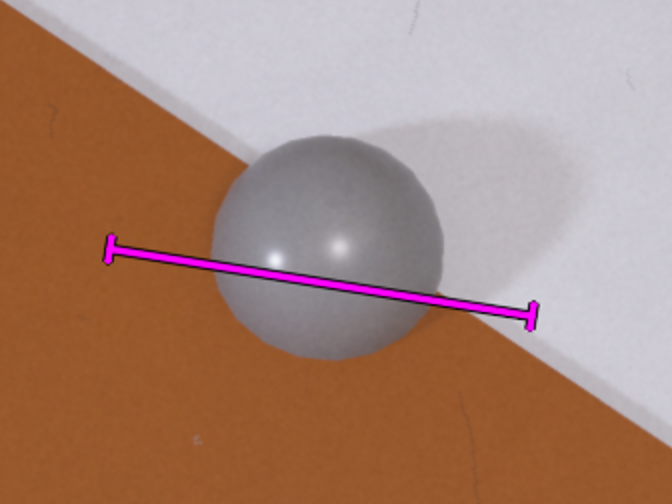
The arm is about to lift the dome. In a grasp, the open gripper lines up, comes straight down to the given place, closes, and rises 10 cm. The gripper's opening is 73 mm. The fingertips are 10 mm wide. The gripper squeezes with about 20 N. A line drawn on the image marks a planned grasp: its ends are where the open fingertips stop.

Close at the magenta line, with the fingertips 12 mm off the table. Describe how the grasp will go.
It slips out of the fingers as they lift.
